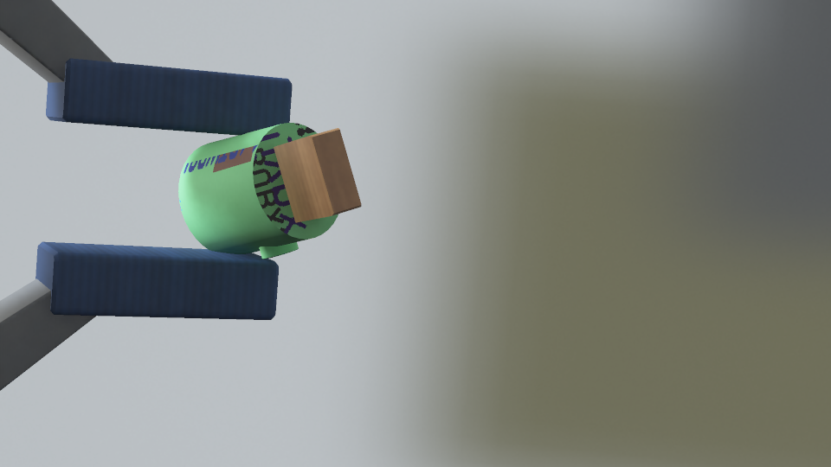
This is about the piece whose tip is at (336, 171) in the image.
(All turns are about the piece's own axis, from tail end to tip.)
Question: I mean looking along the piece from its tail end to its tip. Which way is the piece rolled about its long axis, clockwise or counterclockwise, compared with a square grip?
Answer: clockwise
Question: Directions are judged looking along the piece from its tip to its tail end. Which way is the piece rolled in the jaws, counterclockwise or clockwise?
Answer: counterclockwise
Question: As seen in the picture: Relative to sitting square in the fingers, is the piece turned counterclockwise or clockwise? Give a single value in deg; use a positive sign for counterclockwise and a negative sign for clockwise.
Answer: 18
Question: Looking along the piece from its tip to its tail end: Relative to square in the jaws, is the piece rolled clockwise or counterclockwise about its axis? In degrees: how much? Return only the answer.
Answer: counterclockwise, 18°
